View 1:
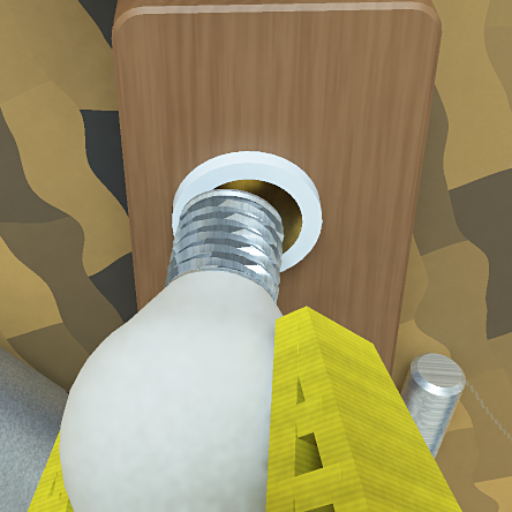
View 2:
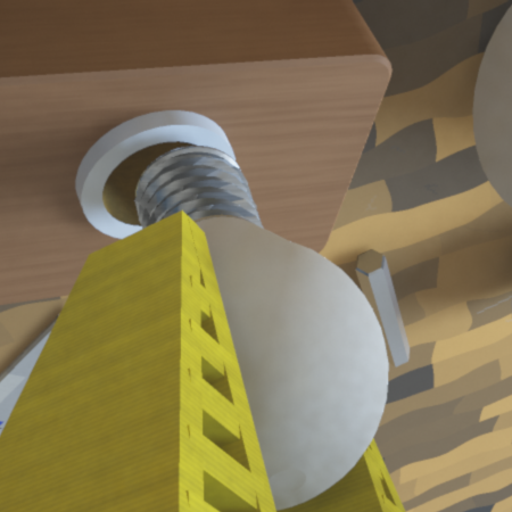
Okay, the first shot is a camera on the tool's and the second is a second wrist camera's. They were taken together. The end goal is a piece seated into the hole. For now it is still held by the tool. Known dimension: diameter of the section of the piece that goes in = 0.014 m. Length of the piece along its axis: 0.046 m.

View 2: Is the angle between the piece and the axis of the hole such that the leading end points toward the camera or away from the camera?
away

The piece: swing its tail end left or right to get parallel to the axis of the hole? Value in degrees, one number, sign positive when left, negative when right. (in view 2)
-3.8

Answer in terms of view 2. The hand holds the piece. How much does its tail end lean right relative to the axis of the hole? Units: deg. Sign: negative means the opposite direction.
-3.8

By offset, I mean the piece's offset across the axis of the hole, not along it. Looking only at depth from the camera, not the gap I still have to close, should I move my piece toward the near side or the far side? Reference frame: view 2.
Toward the far side.

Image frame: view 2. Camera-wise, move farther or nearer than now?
Farther

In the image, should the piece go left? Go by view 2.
Yes

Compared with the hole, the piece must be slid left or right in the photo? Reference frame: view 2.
Left
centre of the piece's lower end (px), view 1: (231, 223)
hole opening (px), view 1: (247, 223)
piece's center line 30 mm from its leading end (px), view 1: (200, 429)
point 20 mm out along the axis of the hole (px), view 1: (252, 332)
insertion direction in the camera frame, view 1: [-0.01, -0.60, 0.80]
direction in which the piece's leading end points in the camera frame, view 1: [0.12, -0.69, 0.71]
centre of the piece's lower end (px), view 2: (189, 188)
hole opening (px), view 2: (160, 185)
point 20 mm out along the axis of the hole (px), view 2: (212, 308)
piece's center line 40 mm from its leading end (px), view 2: (271, 437)
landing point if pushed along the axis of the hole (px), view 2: (181, 171)
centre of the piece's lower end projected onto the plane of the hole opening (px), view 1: (231, 209)

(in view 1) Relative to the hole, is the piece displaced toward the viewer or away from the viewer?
Toward the viewer

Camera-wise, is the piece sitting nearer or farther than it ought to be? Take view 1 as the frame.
nearer
